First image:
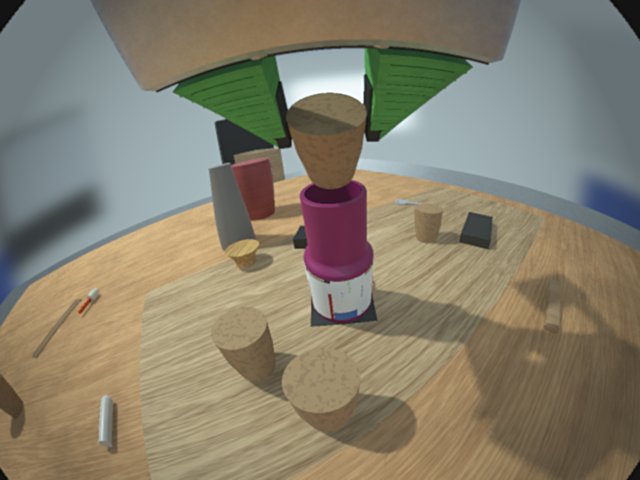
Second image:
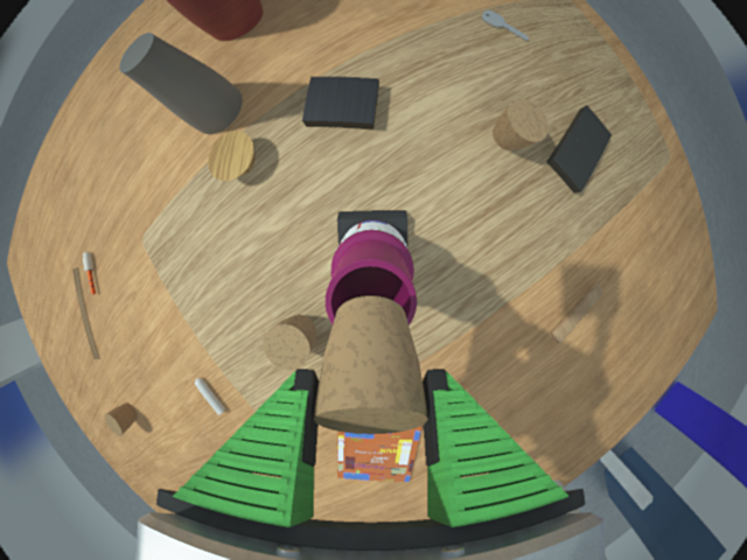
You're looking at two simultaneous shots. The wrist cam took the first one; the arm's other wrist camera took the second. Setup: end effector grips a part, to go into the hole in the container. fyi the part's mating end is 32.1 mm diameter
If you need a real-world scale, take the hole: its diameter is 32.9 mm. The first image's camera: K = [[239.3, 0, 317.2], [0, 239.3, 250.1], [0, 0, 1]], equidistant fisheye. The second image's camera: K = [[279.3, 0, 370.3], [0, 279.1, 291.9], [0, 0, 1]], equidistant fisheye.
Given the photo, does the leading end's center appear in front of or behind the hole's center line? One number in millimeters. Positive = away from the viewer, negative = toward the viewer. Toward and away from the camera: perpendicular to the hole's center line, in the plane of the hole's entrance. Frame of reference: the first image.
-0.1

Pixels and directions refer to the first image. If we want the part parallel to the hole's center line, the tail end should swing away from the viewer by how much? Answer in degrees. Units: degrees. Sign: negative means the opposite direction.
+28.2

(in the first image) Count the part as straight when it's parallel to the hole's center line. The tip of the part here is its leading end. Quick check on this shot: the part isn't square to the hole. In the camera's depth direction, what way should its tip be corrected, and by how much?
Toward the camera, 28.2°

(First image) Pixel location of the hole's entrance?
x=332, y=190

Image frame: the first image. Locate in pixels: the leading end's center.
x=331, y=170

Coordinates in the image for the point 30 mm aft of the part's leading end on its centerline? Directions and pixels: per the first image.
x=327, y=127

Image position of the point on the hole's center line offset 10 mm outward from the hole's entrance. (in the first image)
x=331, y=174

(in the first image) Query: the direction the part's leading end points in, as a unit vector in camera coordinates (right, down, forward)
[0.10, 0.39, 0.92]

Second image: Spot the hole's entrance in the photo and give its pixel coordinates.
x=370, y=304

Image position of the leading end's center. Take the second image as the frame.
x=370, y=318

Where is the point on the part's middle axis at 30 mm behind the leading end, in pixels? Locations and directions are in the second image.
x=370, y=395

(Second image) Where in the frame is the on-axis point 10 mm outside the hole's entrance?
x=370, y=315

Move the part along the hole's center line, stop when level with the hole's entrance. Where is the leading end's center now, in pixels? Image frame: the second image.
x=371, y=305

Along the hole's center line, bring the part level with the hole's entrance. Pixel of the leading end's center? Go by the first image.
x=333, y=190

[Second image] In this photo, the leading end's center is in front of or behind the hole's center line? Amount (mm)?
Behind, 0.1 mm
